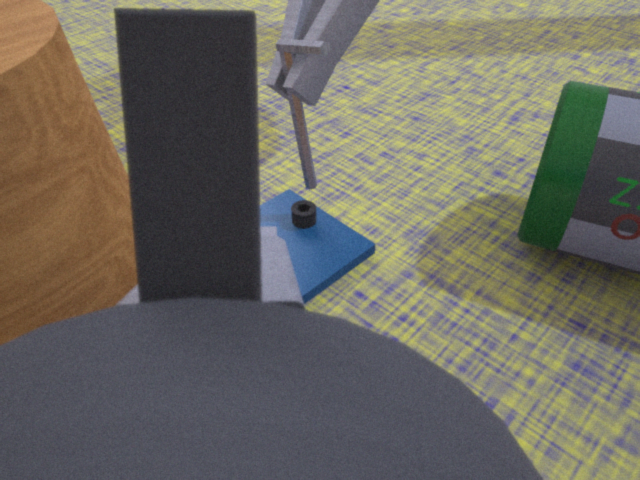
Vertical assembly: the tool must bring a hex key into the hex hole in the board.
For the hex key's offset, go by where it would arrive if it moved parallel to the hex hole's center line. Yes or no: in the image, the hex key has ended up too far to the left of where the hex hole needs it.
No
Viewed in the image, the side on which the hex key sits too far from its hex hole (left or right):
Right
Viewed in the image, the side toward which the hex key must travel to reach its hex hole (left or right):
Left
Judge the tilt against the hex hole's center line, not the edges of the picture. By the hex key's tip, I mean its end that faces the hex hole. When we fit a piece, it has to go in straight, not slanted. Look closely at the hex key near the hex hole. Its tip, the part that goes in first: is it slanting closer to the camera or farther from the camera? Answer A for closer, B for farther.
A
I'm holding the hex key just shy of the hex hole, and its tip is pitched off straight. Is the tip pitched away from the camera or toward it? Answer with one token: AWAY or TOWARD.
TOWARD
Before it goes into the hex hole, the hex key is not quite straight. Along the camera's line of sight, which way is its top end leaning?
Away from the camera
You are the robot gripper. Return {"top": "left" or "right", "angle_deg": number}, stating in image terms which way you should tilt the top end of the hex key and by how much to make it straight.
{"top": "right", "angle_deg": 8.1}
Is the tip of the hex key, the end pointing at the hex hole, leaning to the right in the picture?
Yes
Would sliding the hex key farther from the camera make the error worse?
Yes
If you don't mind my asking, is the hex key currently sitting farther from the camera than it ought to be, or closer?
farther
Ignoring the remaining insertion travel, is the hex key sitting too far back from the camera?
Yes.
